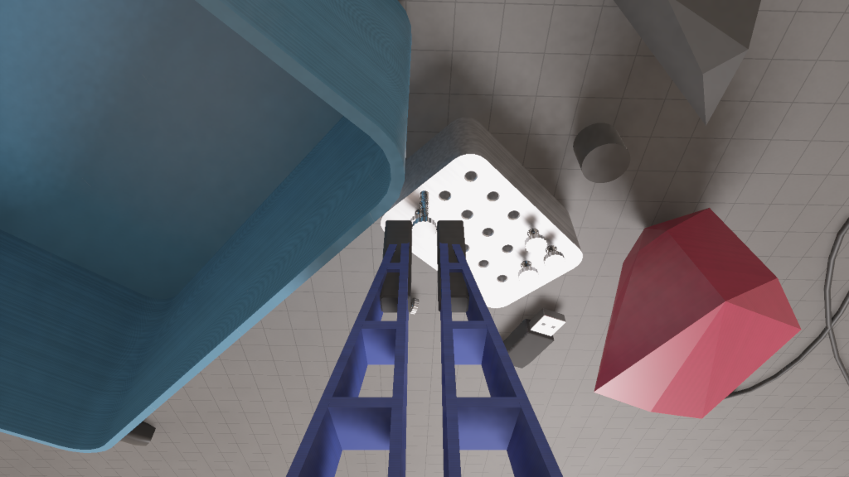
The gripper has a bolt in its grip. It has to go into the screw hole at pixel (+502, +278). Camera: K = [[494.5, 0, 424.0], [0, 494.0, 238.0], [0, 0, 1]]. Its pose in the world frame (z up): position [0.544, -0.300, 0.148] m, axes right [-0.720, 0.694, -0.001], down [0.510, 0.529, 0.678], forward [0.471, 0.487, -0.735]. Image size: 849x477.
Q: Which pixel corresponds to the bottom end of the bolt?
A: x=424, y=193
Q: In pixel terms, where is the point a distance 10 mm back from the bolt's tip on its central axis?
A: x=424, y=215
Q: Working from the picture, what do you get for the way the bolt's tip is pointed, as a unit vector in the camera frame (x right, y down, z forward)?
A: [0.00, -0.72, 0.70]
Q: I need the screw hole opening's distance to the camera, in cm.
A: 18.7 cm
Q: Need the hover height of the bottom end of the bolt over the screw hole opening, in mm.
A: 3
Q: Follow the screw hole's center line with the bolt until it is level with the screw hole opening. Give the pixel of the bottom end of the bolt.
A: x=424, y=187
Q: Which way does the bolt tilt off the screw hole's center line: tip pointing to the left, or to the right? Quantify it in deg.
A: 1 deg right
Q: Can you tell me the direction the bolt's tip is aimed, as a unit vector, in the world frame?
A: [-0.04, -0.04, -1.00]
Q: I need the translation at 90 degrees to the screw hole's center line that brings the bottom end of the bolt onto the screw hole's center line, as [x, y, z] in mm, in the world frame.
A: [8.6, 50.7, 0.0]
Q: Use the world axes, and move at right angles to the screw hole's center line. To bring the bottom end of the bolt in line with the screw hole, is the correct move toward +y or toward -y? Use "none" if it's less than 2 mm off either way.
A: +y
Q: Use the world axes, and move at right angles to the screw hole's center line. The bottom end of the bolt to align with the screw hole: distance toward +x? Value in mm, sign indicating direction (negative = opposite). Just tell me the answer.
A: +9
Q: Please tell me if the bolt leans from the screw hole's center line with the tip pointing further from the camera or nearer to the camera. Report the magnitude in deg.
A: 3 deg nearer
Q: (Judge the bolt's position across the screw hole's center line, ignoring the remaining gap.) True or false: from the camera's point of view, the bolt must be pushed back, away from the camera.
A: True
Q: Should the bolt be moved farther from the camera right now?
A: Yes
